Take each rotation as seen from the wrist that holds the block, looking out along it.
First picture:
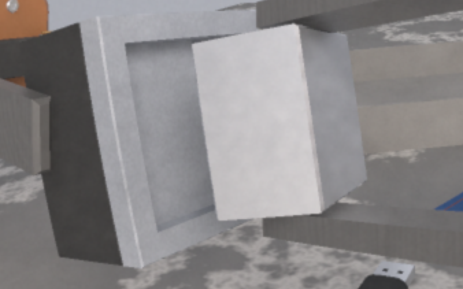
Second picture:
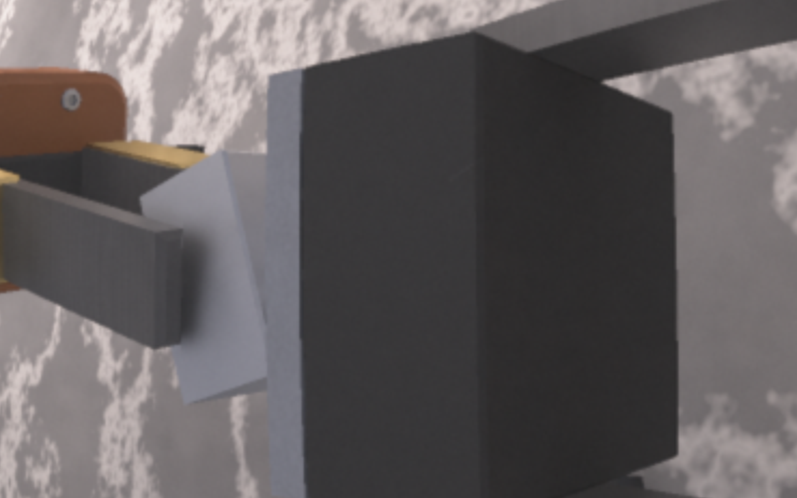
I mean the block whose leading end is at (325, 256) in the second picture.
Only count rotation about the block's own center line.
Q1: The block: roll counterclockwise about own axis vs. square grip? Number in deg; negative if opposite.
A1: 5
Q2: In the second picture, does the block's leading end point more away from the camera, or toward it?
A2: toward
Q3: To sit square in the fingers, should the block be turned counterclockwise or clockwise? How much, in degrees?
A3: 5° clockwise
